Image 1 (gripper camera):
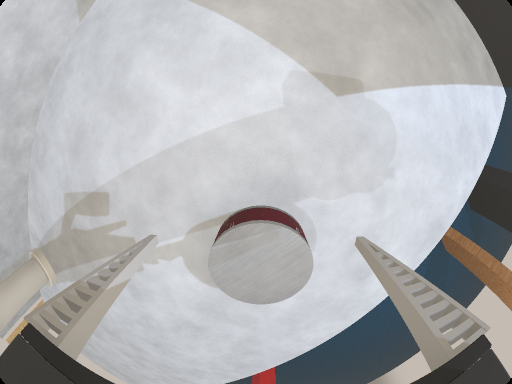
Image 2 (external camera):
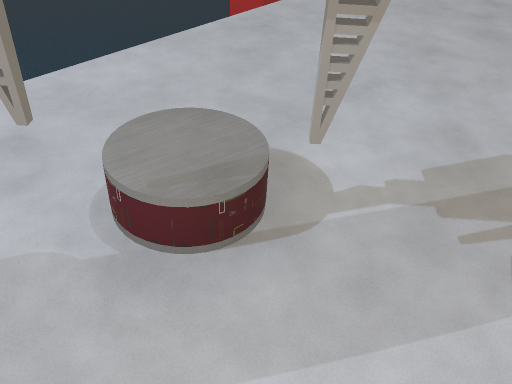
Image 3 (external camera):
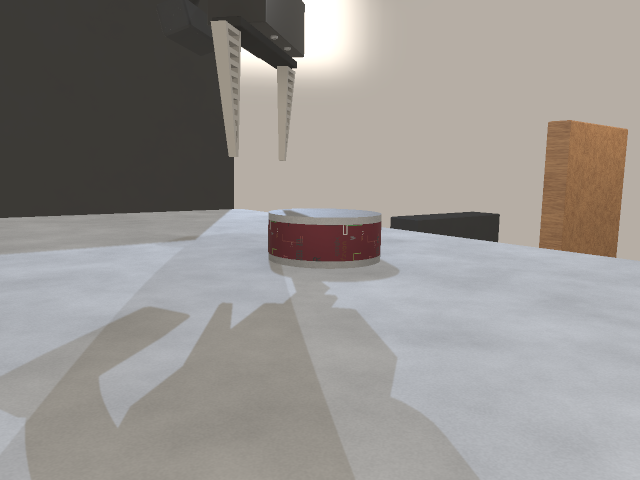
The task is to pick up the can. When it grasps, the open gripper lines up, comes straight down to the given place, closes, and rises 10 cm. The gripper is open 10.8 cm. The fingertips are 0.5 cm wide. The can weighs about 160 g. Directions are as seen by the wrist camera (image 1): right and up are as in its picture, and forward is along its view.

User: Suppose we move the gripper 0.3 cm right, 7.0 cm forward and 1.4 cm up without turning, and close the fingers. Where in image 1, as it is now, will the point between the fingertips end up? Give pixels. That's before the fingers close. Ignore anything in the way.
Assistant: [258, 206]

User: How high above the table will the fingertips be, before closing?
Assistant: 0.3 cm

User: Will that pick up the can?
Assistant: No.
